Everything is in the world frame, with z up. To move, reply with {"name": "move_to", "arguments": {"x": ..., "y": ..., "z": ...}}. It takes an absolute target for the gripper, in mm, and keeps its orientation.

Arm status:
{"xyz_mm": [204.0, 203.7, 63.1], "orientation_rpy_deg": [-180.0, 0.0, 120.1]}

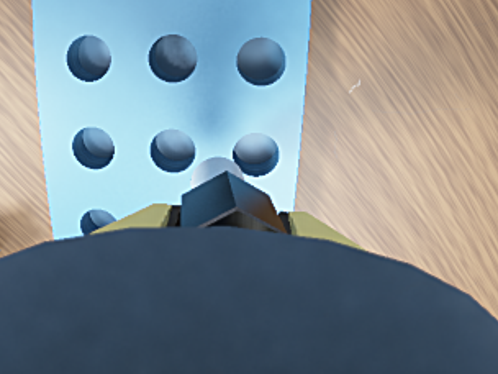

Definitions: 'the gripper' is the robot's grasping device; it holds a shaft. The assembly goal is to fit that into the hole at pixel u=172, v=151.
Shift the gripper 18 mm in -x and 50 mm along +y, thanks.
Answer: {"name": "move_to", "arguments": {"x": 186.0, "y": 253.7, "z": 63.1}}
